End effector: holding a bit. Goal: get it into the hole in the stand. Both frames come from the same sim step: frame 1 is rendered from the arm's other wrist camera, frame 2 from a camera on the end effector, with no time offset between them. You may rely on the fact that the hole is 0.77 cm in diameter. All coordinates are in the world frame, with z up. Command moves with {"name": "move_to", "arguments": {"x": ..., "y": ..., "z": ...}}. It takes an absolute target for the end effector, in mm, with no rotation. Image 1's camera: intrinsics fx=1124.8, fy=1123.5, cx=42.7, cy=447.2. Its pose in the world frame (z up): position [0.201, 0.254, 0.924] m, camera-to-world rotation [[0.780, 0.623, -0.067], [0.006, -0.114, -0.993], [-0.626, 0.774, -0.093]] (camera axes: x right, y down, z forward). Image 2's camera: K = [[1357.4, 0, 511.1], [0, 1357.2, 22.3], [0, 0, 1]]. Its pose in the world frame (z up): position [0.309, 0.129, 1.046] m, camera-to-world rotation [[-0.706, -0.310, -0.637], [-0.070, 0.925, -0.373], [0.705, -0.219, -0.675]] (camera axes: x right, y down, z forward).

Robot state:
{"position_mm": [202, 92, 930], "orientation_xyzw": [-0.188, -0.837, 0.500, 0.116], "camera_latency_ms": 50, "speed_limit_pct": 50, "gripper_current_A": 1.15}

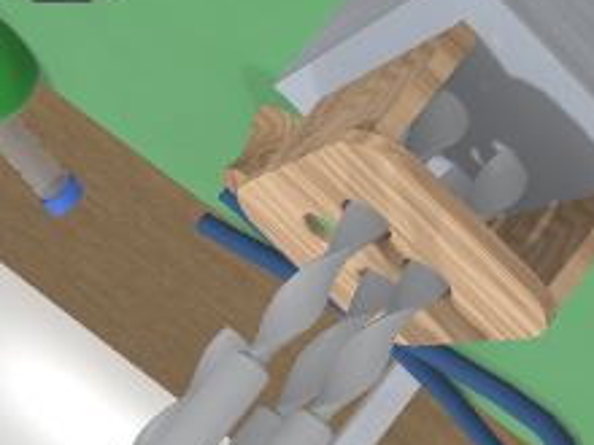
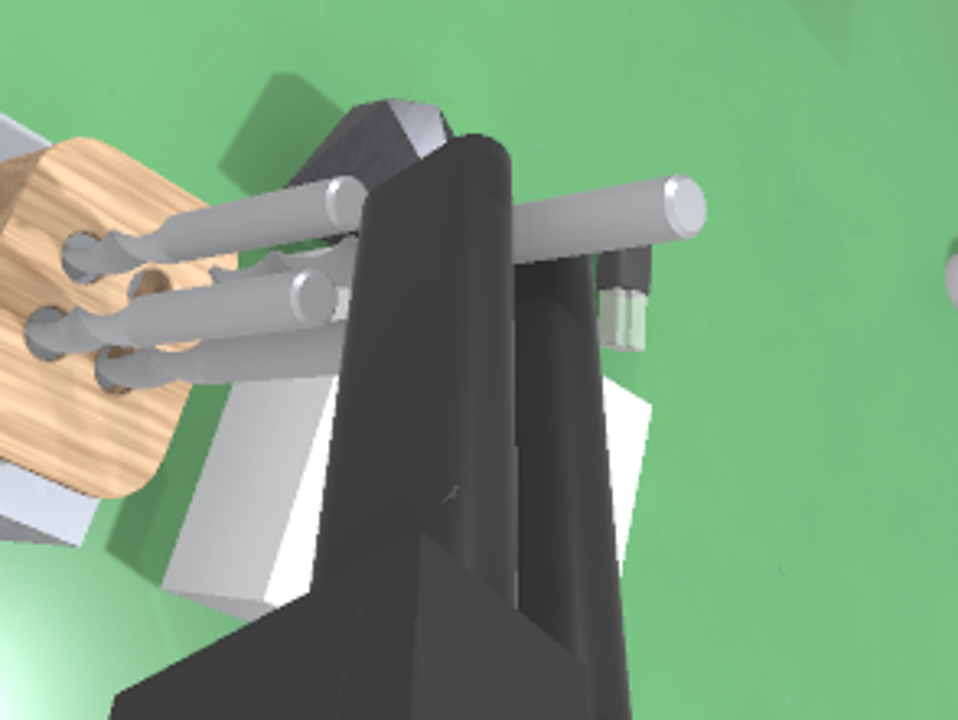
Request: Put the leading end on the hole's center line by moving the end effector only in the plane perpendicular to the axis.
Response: {"name": "move_to", "arguments": {"x": 202, "y": 92, "z": 930}}

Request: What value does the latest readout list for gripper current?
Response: 1.15 A
